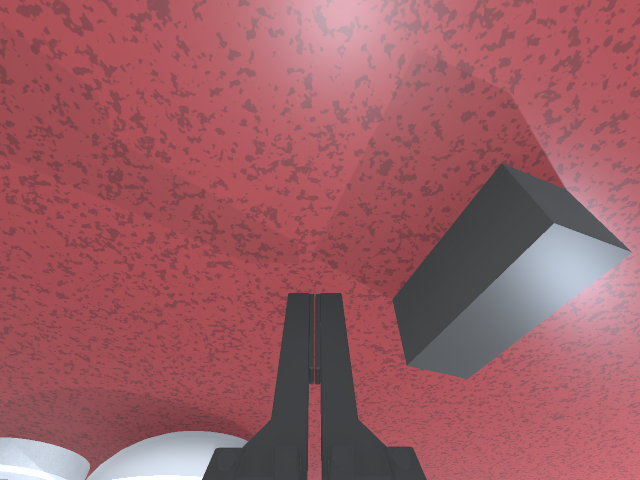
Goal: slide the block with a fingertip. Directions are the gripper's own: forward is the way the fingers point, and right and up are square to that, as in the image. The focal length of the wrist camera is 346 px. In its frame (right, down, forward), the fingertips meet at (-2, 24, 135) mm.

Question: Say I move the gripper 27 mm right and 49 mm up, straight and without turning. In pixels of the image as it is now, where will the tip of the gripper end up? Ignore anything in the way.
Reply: (405, 197)

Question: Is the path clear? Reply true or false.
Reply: true
